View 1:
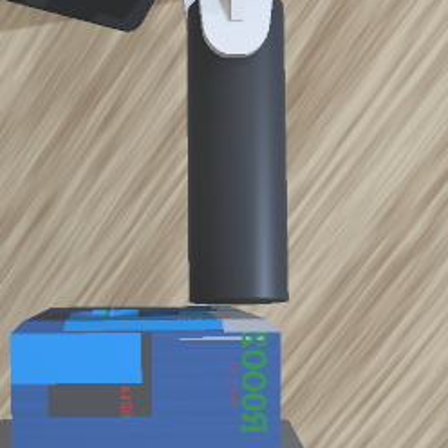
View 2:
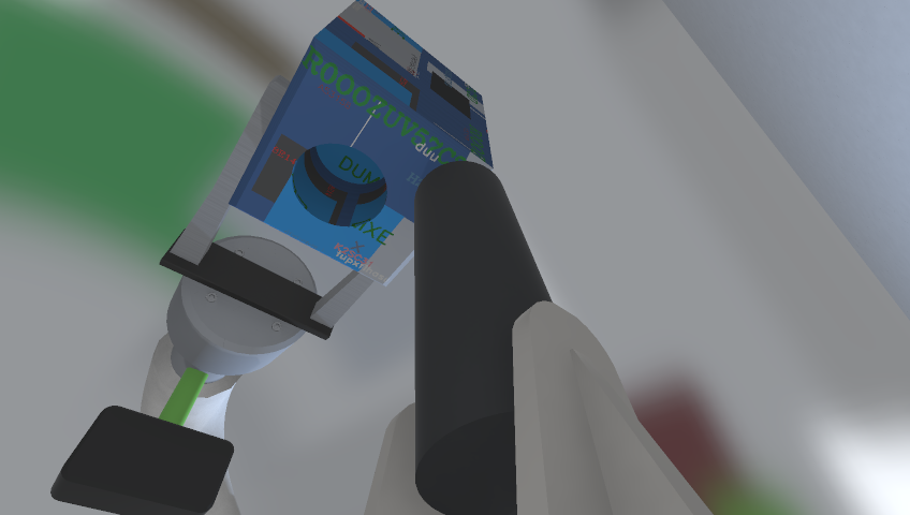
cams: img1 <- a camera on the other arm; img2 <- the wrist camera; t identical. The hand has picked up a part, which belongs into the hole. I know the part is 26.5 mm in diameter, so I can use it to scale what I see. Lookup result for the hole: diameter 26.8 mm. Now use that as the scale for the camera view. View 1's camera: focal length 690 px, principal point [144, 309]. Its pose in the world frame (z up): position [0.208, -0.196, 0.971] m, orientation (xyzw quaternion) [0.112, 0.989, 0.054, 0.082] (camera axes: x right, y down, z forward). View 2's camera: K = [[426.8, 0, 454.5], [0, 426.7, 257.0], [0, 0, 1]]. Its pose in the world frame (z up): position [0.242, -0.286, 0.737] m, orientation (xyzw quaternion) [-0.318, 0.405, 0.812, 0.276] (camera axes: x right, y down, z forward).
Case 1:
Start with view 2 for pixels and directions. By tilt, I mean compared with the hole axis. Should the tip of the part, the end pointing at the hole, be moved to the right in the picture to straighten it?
Yes

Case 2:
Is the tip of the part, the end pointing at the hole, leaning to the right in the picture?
No

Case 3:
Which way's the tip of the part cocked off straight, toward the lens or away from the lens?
Away

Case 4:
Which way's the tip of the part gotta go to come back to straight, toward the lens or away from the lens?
Toward
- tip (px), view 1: [238, 301]
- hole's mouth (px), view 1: [126, 313]
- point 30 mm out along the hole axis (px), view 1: [125, 188]
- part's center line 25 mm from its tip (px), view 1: [237, 209]
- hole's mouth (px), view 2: [339, 187]
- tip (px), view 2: [460, 204]
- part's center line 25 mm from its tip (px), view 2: [469, 251]
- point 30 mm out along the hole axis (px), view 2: [312, 252]
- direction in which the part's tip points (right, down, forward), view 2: [-0.08, -0.55, 0.83]
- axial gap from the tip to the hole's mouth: 1.7 mm
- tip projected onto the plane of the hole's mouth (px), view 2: [460, 201]
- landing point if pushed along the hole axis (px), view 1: [238, 308]
